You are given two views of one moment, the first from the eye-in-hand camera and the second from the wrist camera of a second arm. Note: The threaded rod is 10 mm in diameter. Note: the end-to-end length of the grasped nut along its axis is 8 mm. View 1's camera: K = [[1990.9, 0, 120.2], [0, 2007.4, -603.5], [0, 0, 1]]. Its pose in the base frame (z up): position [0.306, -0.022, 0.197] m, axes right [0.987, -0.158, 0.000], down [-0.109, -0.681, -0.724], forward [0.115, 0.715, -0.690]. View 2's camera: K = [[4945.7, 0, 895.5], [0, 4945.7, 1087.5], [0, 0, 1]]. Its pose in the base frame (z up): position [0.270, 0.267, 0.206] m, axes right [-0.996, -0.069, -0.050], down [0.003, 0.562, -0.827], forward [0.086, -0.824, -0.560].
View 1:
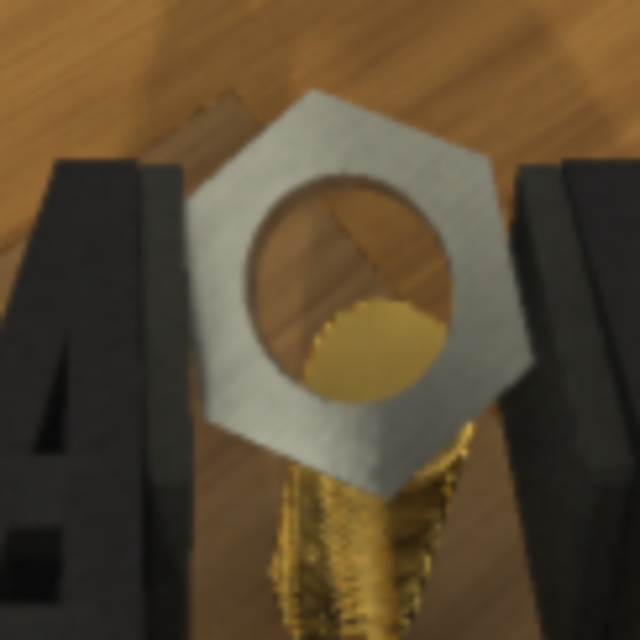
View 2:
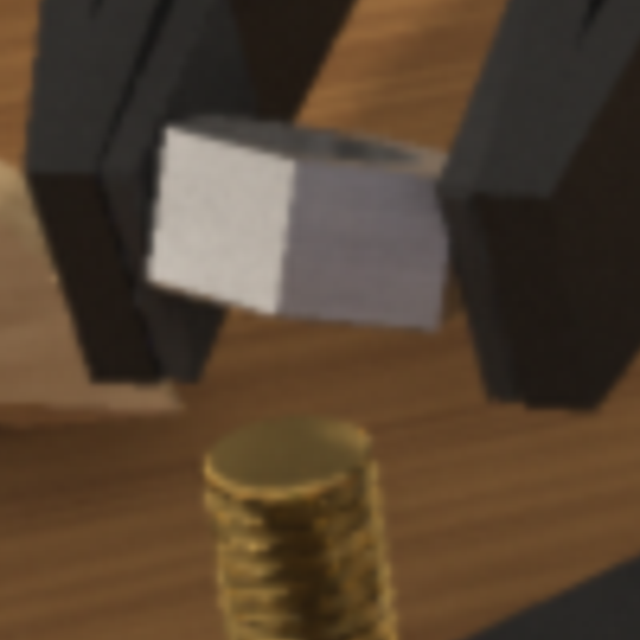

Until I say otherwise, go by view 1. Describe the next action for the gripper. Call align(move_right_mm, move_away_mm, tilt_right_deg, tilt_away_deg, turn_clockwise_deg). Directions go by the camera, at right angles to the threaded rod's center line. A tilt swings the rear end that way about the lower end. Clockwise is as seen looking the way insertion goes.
align(3.0, 0.0, 1, 21, 0)

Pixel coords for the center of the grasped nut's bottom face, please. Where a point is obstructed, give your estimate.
(353, 293)

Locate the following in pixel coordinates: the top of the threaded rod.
(391, 386)

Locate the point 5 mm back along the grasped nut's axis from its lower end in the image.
(350, 289)

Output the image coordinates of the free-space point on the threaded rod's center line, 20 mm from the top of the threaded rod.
(430, 228)

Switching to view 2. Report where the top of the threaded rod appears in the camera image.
(287, 452)

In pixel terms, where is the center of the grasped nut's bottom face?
(309, 299)

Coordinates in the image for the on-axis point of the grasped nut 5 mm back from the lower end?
(320, 209)

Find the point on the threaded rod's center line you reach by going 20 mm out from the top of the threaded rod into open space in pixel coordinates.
(243, 122)

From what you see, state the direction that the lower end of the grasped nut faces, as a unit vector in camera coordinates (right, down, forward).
[-0.16, 0.95, 0.28]

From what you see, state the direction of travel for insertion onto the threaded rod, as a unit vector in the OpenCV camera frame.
[0.05, 0.83, 0.56]

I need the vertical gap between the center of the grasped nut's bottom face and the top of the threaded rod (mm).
10.1 mm

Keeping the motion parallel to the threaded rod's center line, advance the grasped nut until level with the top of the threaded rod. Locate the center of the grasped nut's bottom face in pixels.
(330, 462)

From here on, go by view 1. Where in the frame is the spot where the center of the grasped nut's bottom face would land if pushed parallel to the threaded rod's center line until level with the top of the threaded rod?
(339, 368)
